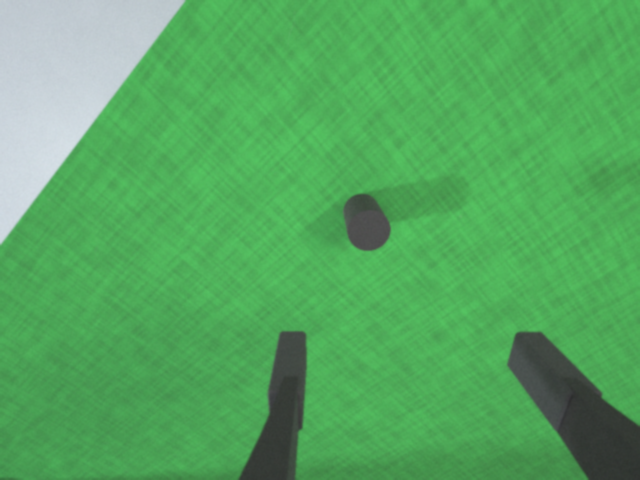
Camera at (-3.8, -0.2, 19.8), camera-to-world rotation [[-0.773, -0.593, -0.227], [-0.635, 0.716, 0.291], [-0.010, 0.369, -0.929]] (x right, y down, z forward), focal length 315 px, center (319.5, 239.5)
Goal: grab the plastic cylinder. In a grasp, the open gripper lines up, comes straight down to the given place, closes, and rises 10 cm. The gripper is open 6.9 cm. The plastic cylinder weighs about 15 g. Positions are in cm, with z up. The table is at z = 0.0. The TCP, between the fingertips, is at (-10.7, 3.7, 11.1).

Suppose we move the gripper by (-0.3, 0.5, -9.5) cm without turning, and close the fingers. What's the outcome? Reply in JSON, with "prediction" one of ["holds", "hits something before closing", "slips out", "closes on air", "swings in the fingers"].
{"prediction": "closes on air"}

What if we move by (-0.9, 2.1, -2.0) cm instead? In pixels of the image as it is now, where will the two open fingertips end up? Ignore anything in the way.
(294, 357) and (457, 357)

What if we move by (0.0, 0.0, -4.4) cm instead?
(312, 284) and (458, 284)

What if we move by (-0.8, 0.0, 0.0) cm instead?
(326, 359) and (526, 360)

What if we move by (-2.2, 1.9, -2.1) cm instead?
(321, 367) and (479, 367)
